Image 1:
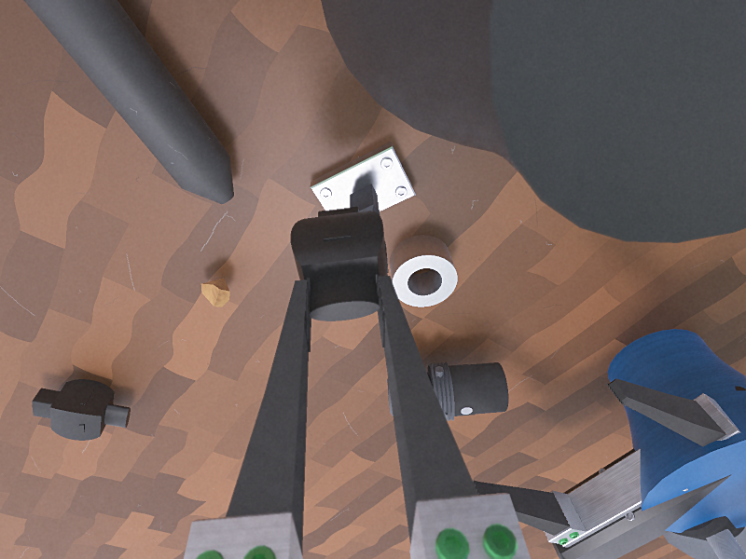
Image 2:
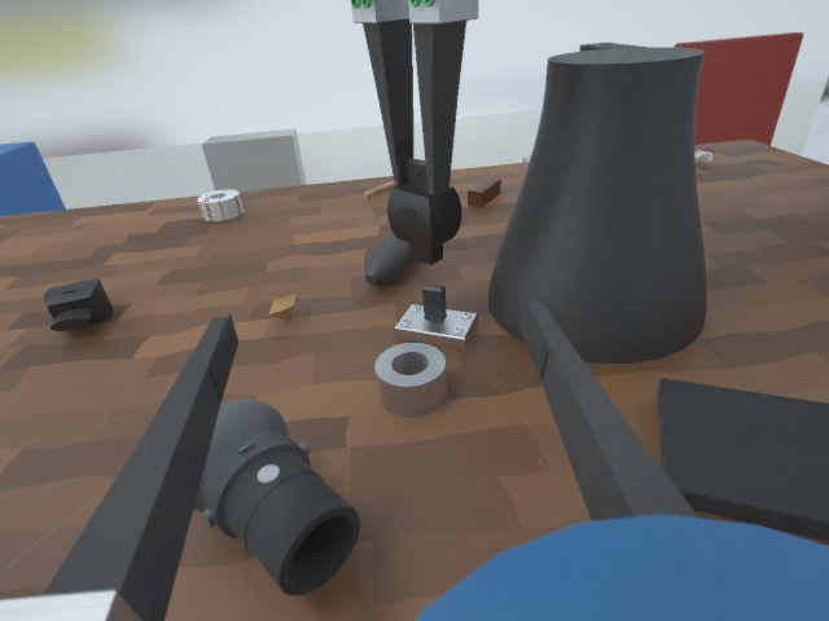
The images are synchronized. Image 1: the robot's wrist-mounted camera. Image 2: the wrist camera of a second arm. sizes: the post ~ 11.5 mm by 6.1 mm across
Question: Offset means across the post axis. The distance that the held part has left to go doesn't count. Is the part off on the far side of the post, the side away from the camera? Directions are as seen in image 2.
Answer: Yes
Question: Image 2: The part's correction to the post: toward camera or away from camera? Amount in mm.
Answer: Toward camera, 11 mm.
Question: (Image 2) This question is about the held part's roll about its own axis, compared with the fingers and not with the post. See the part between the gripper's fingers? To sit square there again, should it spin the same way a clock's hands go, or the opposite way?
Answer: It should spin the same way as a clock's hands, by 5°.
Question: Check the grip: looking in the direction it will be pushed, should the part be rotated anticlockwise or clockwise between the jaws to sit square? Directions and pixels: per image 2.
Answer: It should be rotated clockwise between the jaws.
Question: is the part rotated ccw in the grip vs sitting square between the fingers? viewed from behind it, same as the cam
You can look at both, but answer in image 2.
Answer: yes
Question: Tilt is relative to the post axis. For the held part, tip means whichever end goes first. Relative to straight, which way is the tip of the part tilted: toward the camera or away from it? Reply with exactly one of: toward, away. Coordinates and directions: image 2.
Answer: away
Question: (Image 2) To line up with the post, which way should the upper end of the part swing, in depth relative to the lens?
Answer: Away from the lens
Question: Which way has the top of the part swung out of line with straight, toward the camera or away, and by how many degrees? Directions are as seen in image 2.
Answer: Toward the camera, 2°
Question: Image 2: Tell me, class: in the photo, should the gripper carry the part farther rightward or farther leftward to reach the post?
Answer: It should carry it farther rightward.
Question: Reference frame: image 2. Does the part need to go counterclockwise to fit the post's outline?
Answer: Yes
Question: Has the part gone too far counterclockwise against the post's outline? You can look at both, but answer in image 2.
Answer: No
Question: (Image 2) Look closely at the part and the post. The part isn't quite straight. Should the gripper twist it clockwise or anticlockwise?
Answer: anticlockwise
